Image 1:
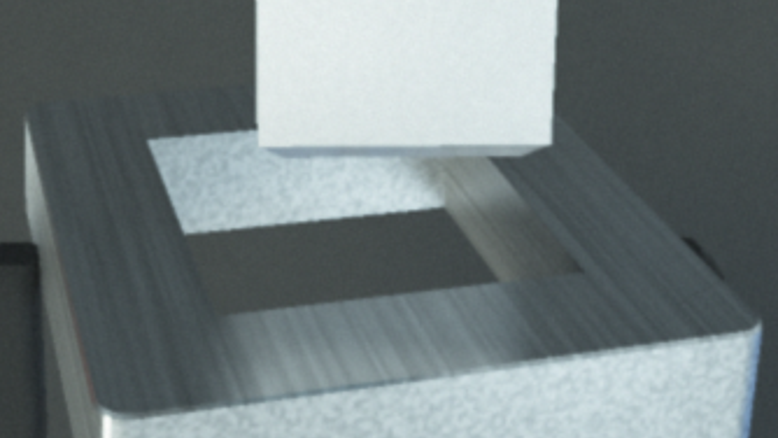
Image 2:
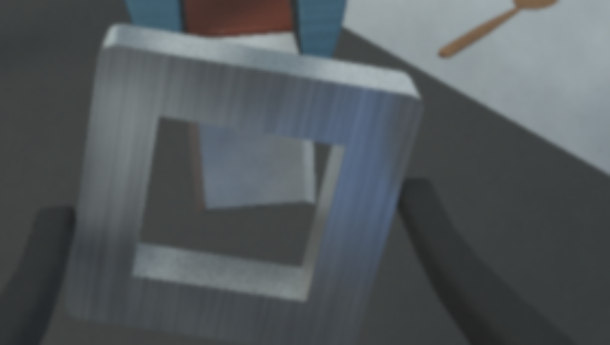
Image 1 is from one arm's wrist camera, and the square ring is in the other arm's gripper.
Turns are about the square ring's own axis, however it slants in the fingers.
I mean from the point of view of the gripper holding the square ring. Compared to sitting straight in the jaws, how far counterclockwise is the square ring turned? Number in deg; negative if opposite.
-14
